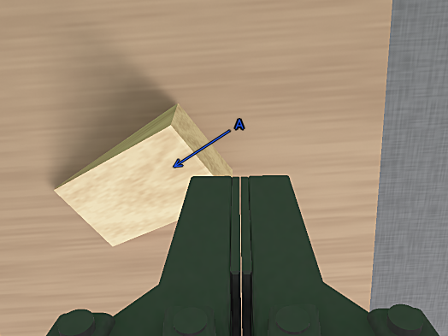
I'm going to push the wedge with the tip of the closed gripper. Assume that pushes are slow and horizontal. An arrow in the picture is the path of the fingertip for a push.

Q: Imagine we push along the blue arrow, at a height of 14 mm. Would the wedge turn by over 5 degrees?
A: No
